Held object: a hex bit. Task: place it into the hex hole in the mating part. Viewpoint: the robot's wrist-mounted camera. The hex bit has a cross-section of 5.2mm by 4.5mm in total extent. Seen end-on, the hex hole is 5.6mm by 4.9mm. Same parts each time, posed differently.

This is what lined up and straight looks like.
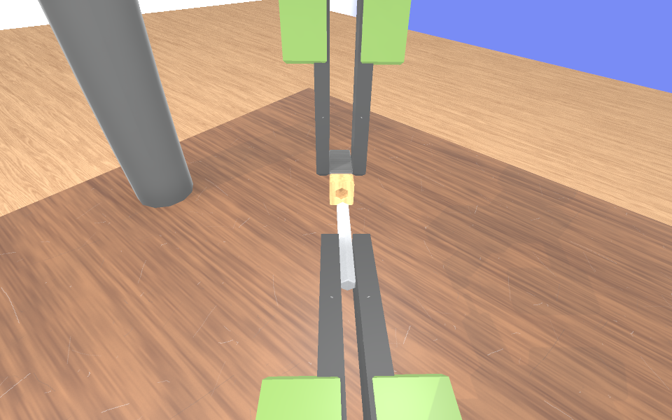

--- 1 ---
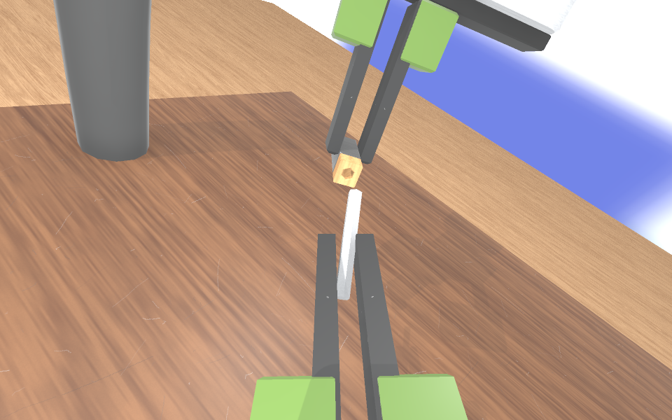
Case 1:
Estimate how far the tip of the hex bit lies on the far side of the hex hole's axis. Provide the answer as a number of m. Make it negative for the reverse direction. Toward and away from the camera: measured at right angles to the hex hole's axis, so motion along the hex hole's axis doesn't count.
-0.0035
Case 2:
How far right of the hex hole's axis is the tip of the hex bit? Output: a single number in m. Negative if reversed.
0.0018
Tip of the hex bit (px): (355, 191)

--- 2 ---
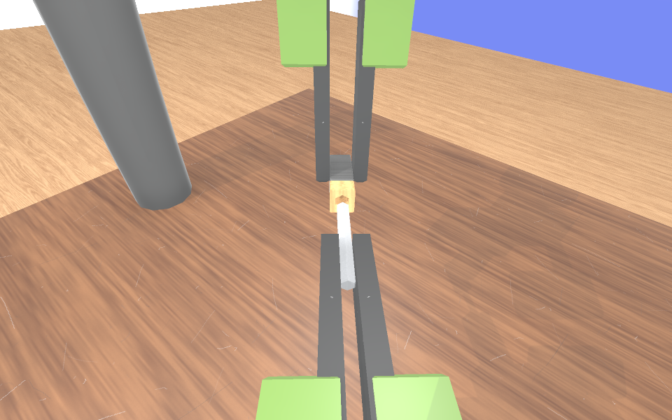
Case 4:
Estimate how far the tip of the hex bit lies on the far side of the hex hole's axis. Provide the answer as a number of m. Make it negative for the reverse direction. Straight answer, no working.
-0.0001
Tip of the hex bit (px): (342, 206)

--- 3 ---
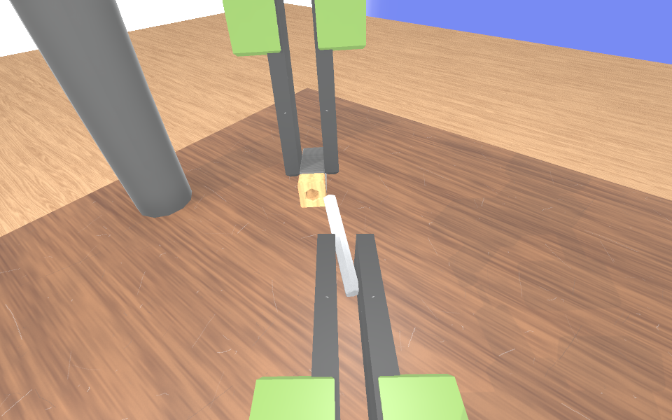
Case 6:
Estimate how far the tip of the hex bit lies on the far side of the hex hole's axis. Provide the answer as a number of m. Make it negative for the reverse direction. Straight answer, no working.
-0.0007
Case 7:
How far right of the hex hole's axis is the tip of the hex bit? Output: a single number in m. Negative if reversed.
0.0066
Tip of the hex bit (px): (329, 198)

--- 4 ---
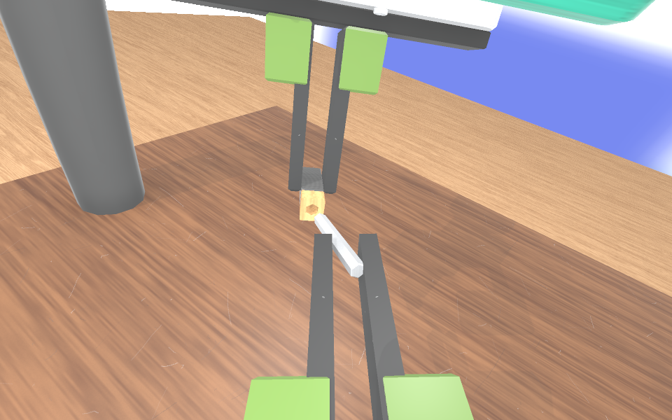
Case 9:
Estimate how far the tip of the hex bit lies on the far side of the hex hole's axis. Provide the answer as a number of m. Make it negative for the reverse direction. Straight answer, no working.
-0.0018
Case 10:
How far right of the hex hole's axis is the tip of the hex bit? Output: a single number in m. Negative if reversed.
0.0028
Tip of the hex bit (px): (319, 218)

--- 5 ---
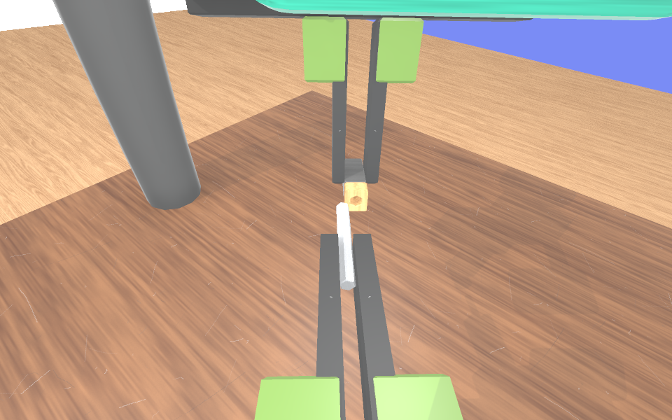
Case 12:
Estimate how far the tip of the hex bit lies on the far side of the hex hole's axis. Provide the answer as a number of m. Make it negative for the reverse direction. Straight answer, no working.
-0.0085
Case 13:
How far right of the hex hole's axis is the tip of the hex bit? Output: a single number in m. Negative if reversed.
-0.0060
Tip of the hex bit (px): (342, 206)

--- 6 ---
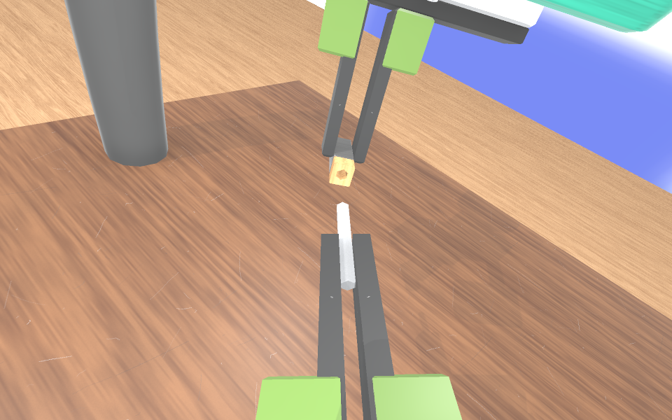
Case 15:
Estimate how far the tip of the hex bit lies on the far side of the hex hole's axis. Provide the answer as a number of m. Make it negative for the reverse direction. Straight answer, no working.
-0.0022
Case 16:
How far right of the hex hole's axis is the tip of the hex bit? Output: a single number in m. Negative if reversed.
-0.0007
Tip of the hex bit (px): (342, 206)

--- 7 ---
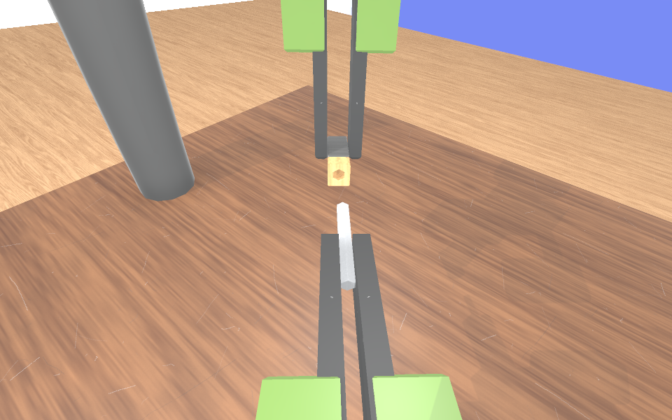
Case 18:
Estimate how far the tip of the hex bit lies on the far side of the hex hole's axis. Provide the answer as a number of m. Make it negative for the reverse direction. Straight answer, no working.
0.0017
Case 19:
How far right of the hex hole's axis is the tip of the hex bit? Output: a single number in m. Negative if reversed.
0.0007
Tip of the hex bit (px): (342, 206)
